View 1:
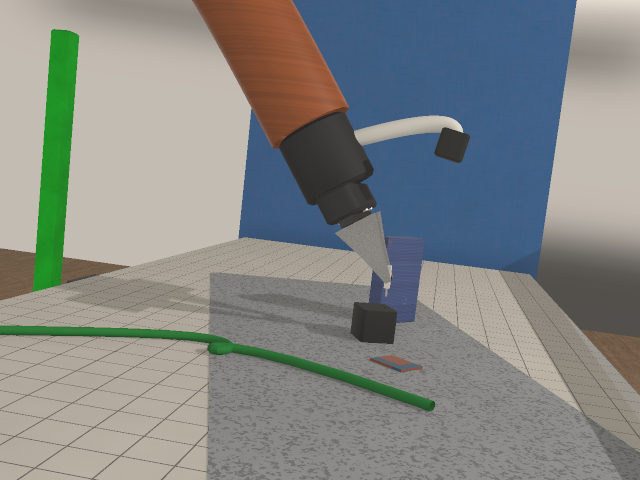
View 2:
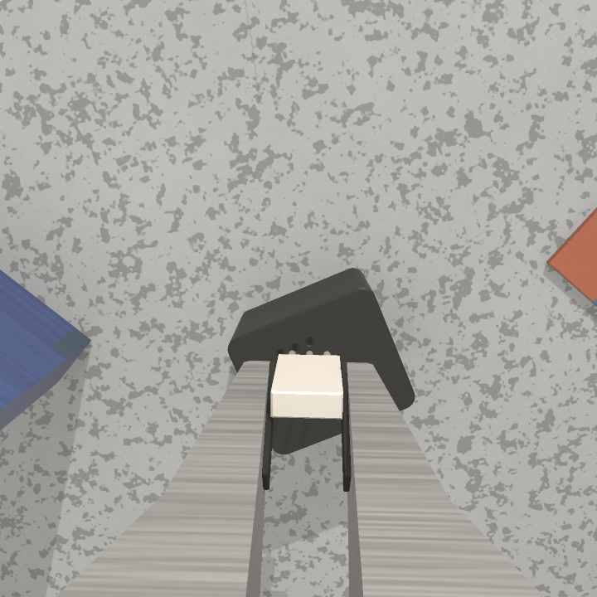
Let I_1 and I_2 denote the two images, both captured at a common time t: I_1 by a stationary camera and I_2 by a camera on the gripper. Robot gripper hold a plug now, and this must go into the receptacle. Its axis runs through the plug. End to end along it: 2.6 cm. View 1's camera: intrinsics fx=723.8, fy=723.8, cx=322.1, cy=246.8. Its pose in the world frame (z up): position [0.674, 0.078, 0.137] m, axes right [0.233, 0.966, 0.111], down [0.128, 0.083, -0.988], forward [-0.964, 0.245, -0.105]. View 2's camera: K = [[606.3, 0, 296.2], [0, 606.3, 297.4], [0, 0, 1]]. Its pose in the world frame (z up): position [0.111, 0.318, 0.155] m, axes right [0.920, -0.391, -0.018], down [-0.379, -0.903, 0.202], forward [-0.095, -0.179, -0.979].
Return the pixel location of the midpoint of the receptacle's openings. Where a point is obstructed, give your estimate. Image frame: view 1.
(382, 306)

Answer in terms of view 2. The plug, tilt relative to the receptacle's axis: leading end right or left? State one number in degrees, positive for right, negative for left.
1

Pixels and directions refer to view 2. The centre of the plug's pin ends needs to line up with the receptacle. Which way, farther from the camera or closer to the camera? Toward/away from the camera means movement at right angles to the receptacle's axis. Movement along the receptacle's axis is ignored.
Farther

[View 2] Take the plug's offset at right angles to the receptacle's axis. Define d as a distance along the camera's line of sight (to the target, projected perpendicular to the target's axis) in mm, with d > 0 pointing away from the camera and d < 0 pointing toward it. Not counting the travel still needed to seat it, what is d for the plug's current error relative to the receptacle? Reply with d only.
-1.8

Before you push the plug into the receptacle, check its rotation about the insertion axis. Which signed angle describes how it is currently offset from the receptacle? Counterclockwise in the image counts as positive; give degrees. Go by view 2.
-24°

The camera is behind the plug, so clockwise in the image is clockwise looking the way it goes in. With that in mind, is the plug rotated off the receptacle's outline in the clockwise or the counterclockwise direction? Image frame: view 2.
It's rotated off in the clockwise direction.

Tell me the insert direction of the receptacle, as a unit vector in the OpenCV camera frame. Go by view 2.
[0.02, -0.20, 0.98]

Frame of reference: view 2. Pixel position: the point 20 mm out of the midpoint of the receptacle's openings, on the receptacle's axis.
(292, 378)

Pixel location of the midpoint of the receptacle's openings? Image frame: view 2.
(294, 347)

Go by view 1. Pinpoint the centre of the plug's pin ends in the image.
(386, 295)

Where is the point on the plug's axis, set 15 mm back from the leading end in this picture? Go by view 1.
(387, 278)

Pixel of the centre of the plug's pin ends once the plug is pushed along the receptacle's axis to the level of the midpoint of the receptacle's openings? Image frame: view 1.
(384, 307)

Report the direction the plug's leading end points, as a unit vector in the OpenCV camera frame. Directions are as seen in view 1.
[-0.09, 0.99, 0.08]

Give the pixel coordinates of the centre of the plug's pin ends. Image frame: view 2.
(309, 354)

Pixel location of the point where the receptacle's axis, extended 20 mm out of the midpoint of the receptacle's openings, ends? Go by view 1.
(385, 283)

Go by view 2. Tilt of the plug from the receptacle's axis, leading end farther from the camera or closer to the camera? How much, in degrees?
1° closer

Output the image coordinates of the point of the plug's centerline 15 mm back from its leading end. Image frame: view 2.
(308, 380)

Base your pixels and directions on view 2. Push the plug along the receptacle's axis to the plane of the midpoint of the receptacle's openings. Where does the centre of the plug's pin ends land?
(309, 340)

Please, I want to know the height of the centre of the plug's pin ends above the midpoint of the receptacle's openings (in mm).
10.1

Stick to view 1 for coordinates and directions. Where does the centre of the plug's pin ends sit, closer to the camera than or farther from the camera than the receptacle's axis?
Closer

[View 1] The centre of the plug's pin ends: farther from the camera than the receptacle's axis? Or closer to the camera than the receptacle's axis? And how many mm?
3.3 mm closer

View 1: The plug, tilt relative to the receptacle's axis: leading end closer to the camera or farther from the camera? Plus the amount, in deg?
1° closer
